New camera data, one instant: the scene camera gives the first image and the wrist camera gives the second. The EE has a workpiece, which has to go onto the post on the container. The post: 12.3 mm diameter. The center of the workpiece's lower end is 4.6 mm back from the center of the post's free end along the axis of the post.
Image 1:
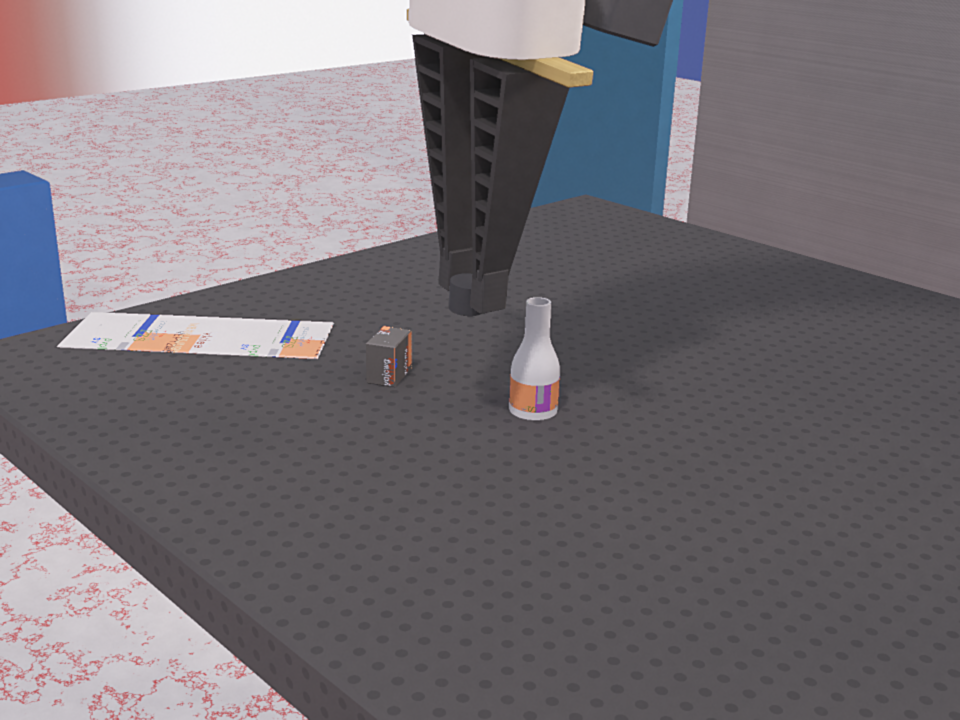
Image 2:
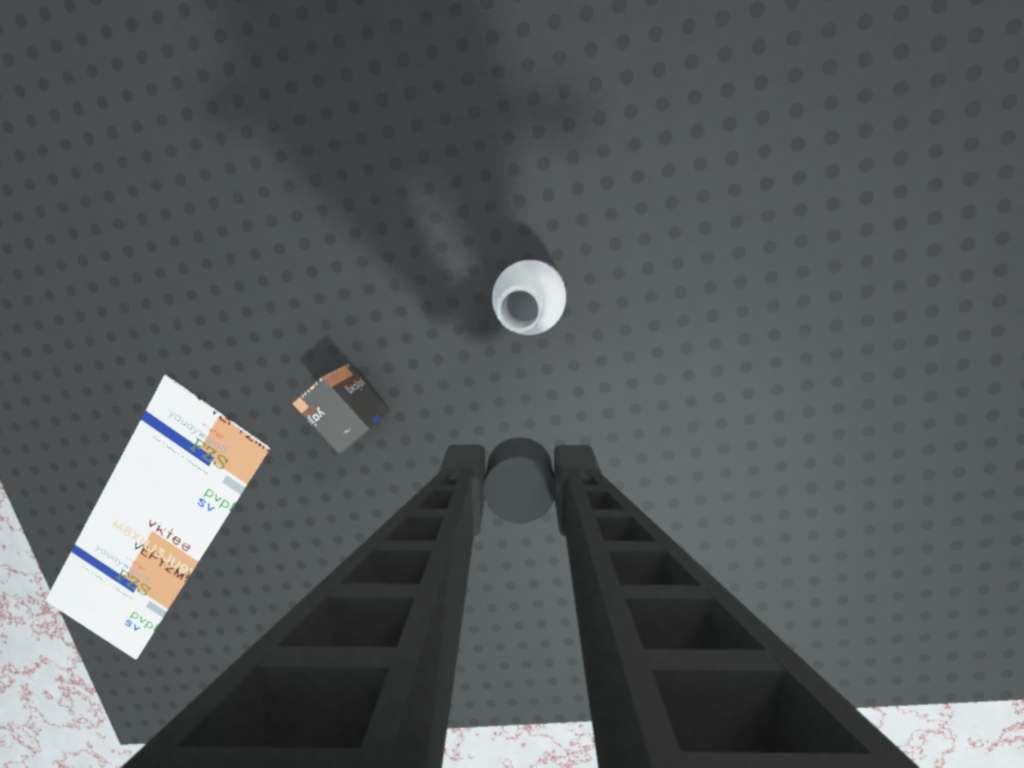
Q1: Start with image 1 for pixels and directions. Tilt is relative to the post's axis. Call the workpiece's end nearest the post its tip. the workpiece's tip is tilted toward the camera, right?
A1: no
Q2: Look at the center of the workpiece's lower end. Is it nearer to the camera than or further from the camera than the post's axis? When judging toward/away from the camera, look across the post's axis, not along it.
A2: nearer
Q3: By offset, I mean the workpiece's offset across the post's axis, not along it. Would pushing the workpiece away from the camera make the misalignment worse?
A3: No
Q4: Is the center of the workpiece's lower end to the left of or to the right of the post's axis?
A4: left
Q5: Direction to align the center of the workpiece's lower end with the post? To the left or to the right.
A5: right
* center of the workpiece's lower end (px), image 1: [467, 308]
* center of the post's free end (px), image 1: [538, 301]
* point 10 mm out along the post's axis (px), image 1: [539, 282]
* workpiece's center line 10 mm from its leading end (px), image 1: [468, 289]
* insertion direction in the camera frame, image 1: [-0.03, 0.92, 0.40]
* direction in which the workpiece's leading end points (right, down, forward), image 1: [-0.08, 0.88, 0.46]
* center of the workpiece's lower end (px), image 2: [519, 467]
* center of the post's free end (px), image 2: [519, 309]
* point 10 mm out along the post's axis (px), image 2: [516, 313]
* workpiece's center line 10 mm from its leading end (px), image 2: [519, 483]
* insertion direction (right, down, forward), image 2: [0.10, -0.25, 0.96]
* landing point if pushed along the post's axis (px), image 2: [520, 460]
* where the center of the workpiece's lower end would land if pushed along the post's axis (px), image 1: [466, 317]
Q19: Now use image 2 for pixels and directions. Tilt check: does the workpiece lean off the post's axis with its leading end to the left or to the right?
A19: left
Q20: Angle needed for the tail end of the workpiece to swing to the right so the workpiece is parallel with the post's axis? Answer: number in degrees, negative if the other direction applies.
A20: -5
